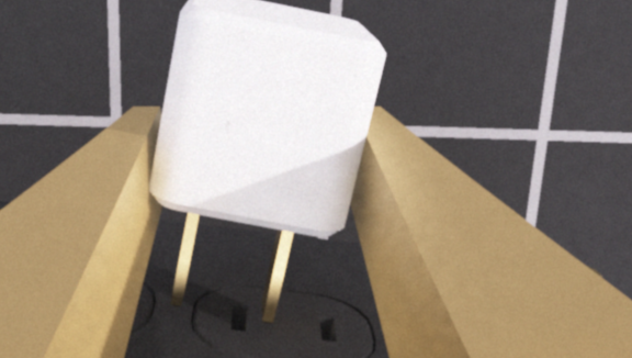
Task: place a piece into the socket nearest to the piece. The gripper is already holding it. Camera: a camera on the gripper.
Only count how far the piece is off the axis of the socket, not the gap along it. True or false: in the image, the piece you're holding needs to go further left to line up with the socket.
False
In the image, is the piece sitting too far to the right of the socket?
No
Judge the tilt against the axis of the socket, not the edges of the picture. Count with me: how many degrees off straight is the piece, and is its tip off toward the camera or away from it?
4 degrees, toward the camera.
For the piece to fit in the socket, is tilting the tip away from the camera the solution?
Yes
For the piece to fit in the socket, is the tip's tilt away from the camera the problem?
No
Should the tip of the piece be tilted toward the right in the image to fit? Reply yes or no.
yes
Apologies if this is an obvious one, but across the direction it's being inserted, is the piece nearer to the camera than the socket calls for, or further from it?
nearer
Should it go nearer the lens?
No
